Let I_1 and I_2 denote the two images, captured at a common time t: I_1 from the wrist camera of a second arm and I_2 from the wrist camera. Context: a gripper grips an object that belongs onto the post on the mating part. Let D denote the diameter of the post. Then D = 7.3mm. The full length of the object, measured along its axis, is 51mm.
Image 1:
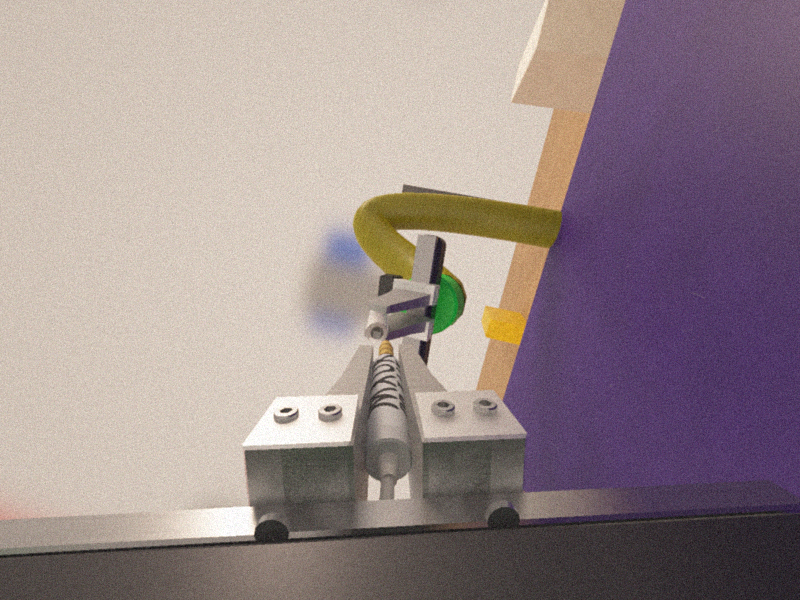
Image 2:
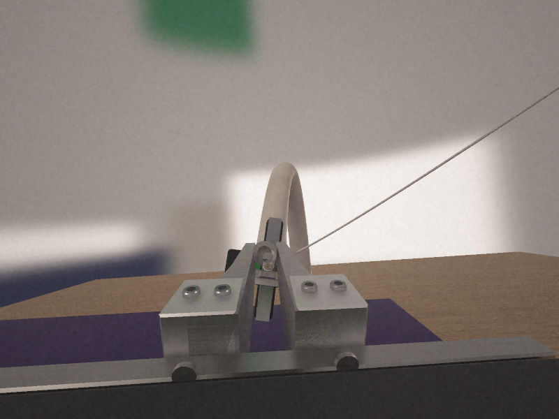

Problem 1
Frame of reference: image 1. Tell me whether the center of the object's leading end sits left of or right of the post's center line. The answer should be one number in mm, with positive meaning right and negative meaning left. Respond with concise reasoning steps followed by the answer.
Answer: Leading end at [376, 333], post at [385, 345]
Gap along the axis ≈ 22.2 mm
Pushed straight on, it lands at [375, 344]
Its miss has a component of 9.9 px left
Scale that way ≈ 1.96 px/mm
Offset = 9.9 / 1.96 = 5.1 mm
So: -5.1
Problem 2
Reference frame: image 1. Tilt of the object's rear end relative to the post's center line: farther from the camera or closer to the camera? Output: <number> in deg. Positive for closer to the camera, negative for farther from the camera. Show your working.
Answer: Leading end at [376, 333]
50 mm back along its center line: [378, 313]
If it were straight, that would be at [378, 314]
The difference has a component of 1.5 px closer to the camera
At about 1.32 px/mm, that's 1.5 / 1.32 = 1.1 mm
Its rear end leans asin(1.1 / 50) = 1° that way, so its leading end points farther from the camera
So: 1
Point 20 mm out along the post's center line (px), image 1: [385, 334]
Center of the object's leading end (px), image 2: [267, 257]
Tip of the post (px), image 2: [268, 265]
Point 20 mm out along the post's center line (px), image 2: [267, 264]
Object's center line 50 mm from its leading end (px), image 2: [264, 253]
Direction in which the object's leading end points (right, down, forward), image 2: [-0.02, 0.26, 0.96]
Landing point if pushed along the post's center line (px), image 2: [268, 259]
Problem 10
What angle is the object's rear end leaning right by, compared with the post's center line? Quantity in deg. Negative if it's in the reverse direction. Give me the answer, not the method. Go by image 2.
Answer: -1
